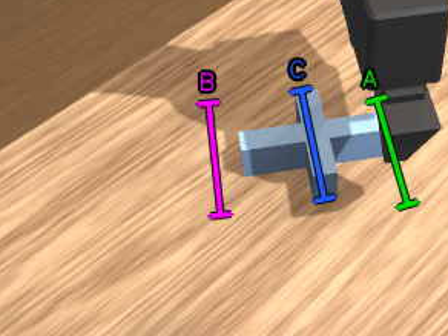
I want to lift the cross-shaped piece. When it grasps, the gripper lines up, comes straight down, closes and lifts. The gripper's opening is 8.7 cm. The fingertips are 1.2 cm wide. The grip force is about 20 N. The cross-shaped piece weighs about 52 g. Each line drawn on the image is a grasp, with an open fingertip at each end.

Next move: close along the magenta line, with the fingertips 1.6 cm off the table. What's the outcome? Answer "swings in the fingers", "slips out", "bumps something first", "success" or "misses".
misses
